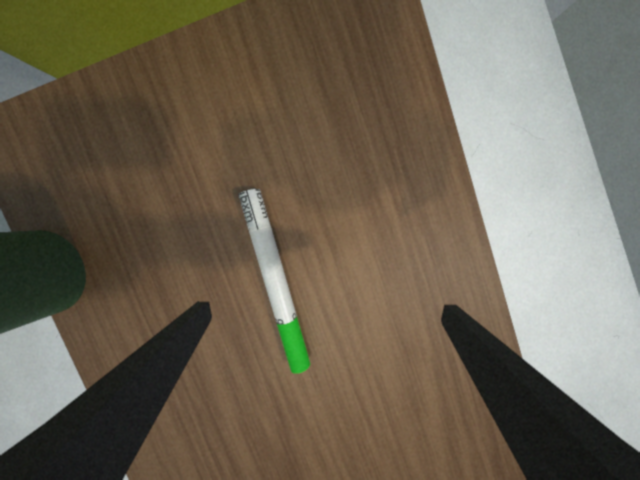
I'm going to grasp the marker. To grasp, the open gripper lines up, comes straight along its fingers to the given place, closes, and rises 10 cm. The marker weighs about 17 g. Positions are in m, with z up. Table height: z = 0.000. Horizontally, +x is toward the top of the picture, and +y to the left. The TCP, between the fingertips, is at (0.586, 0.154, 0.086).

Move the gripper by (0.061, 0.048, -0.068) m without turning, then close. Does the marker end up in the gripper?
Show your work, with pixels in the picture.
Open fingertips: (184, 185) and (327, 185)
Their height above the table: 0.018 m
Way in: clear.
Between the pads: nothing. They close 0.001 m short of it.
Answer: No
